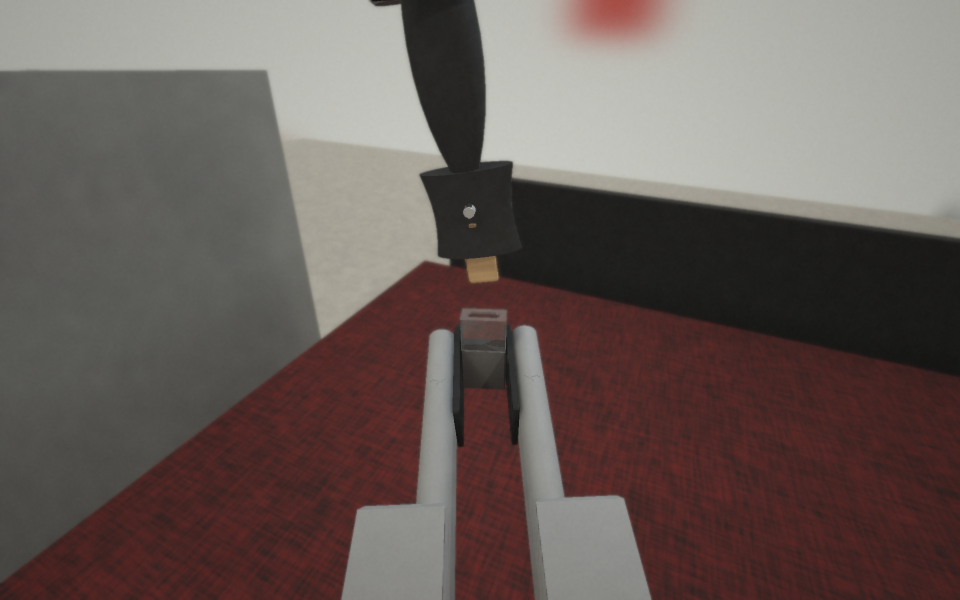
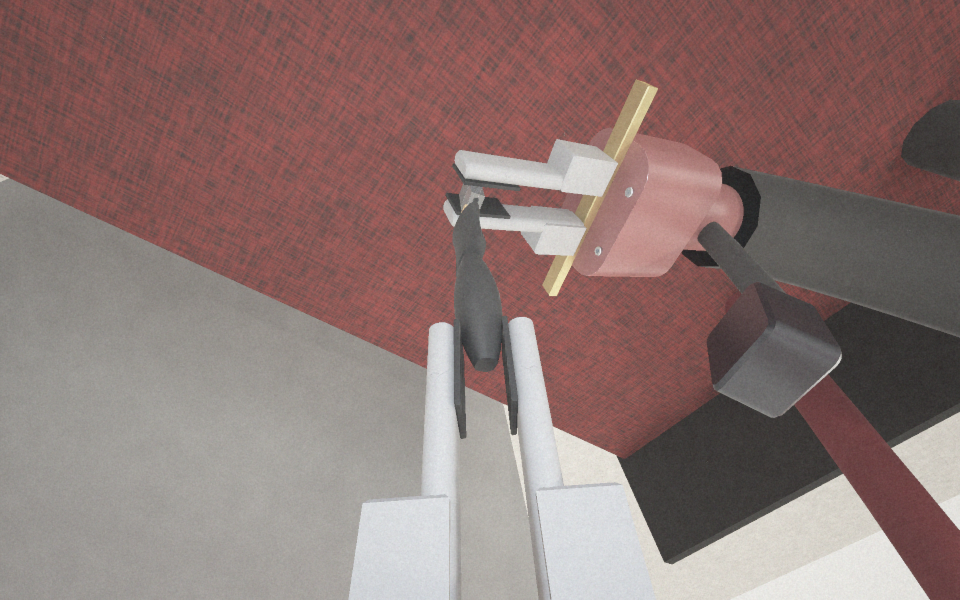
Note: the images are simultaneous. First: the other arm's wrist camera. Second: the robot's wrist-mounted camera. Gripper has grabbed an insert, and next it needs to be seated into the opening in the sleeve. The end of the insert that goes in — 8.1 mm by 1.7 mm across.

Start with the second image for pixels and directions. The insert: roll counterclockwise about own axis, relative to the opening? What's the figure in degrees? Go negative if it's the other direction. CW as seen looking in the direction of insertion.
+0.1

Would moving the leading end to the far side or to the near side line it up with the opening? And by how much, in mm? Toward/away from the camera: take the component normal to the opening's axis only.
Far side, 2 mm

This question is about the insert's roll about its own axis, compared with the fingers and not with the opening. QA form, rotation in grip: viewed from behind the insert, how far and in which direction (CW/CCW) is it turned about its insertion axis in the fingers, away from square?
24.9° CW

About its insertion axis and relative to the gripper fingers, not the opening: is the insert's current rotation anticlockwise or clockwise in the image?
clockwise

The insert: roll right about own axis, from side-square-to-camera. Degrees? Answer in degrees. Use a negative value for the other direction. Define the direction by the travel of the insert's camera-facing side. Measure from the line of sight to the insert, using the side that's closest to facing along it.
+27.8

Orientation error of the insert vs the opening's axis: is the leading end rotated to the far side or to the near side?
Near side

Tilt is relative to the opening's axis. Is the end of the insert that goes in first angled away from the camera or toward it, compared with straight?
toward

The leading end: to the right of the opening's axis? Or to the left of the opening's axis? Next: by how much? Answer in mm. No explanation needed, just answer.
Left, 5 mm

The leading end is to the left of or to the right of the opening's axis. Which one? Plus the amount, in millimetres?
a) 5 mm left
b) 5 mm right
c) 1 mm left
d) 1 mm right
a
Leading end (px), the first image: [484, 280]
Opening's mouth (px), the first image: [483, 314]
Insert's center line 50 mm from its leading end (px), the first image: [449, 72]
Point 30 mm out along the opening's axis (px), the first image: [482, 205]
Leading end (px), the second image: [463, 211]
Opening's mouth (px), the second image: [473, 207]
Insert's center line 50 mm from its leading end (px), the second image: [476, 298]
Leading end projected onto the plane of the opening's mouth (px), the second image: [462, 203]
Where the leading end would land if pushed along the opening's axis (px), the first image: [484, 305]

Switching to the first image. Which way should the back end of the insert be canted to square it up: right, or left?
It should be canted right.
